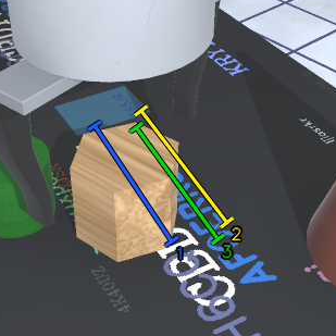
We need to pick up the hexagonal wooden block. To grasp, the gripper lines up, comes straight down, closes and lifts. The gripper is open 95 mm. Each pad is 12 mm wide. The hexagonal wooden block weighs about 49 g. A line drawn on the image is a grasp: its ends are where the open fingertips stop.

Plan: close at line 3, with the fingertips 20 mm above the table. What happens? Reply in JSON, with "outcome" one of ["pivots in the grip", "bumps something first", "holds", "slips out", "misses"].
{"outcome": "slips out"}
